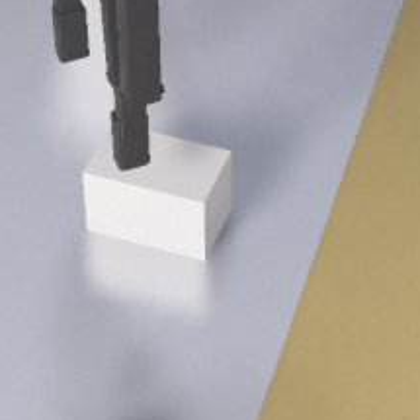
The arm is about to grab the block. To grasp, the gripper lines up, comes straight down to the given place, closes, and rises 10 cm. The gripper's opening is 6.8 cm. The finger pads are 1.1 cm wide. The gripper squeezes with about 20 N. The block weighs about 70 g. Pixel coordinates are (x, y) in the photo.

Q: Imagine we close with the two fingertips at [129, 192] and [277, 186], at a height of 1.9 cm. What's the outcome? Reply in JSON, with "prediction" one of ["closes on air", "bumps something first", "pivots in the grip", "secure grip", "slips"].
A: {"prediction": "bumps something first"}
